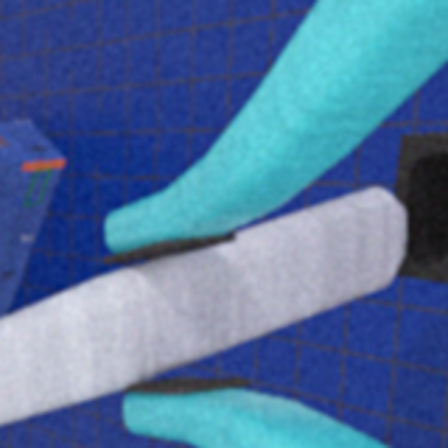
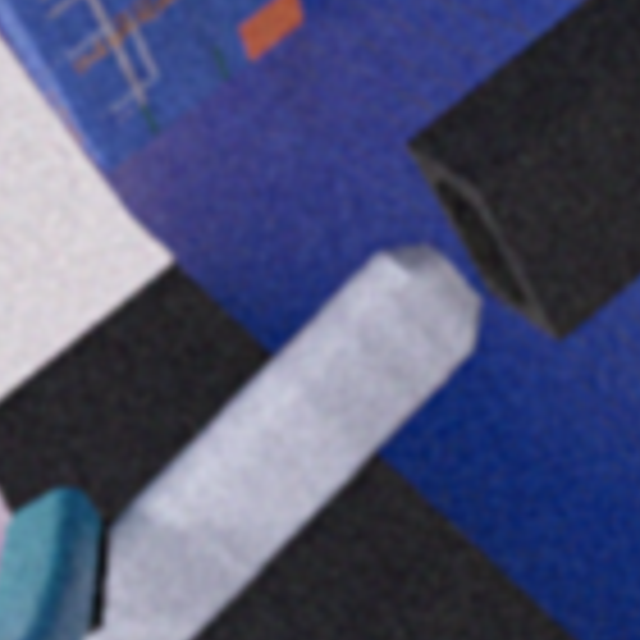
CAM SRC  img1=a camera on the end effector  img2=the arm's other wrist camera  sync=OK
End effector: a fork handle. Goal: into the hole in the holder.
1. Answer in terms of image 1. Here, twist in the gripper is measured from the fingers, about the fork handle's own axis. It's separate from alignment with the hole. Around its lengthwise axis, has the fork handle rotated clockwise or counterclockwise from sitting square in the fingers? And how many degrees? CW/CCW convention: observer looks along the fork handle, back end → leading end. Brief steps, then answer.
Across its leading end, its midline runs from (392, 261) to (394, 202)
Square in the fingers, that would run from (400, 261) to (386, 202)
So it's rolled about 17° clockwise
Answer: 17° clockwise
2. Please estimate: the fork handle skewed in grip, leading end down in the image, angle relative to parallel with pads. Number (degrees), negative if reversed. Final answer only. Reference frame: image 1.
-11
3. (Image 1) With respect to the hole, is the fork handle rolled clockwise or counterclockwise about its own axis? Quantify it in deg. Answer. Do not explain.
1° clockwise
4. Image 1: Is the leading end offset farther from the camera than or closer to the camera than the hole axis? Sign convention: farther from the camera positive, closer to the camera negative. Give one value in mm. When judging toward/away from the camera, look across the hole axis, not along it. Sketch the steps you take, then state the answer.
Image 1: leading end at (393, 232), hole at (430, 209)
Image 2: leading end at (453, 273), hole at (482, 243)
Let g be the gap along the axis, d the offset away from image 1's camera, and s the offset downward in image 1
s ≈ 2.7 mm
In image 1 it looks 5.2 mm out along the axis: 0.57 g + 0.82 d - 0.01 s = 5.2
In image 2 it looks 4.2 mm out along the axis: 0.97 g + 0.22 d + 0.1 s = 4.2
Solving: g = 3.1 mm, d = 4.2 mm
Answer: 4.2
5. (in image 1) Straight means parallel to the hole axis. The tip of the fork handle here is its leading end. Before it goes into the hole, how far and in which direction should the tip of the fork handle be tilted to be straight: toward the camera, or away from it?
2° away from the camera
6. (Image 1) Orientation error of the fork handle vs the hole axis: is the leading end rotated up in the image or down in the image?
up
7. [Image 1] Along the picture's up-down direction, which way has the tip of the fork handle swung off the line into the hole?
Upward
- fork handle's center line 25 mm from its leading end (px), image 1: (275, 274)
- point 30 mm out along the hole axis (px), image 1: (288, 228)
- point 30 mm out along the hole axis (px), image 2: (246, 434)
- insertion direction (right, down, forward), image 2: [0.78, -0.62, 0.08]
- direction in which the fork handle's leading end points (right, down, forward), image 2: [0.70, -0.71, 0.01]
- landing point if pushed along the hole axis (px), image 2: (476, 255)
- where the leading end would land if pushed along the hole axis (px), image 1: (406, 230)
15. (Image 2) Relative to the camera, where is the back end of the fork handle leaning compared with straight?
Away from the camera
